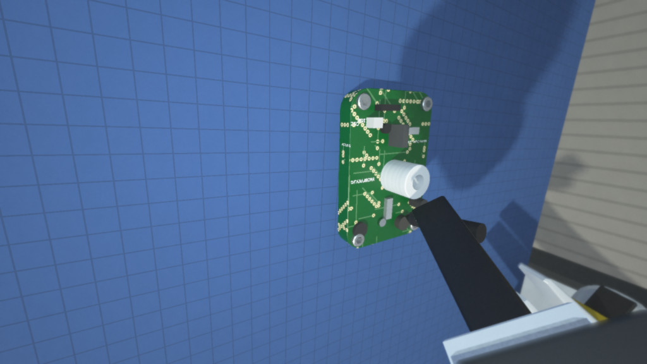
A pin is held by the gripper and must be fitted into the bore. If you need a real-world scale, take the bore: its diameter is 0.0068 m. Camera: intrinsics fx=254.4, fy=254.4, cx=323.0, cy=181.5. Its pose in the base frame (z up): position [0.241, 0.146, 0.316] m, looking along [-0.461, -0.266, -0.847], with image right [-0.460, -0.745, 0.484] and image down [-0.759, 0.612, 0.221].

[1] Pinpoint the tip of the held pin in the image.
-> (406, 216)
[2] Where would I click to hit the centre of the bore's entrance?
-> (418, 182)
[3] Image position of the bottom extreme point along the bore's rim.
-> (415, 189)
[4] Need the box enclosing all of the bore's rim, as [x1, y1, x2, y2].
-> [412, 174, 423, 190]
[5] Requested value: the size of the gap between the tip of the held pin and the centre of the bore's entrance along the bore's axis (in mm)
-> 2.9
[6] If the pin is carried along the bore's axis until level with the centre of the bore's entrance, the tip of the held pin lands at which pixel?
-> (401, 213)
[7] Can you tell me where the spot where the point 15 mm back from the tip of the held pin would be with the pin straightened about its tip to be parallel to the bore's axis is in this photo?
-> (437, 230)
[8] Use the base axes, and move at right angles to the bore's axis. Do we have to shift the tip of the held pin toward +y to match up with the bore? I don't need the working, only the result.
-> No
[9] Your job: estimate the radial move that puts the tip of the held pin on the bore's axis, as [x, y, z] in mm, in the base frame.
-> [6.2, -13.9, 0.0]
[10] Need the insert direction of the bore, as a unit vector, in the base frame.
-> [0.00, 0.00, -1.00]
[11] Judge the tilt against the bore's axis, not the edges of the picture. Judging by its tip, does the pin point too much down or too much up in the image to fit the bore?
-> down
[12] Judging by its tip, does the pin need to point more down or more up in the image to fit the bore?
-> up
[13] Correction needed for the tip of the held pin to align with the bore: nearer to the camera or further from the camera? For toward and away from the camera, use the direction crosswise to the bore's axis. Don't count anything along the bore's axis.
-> Further
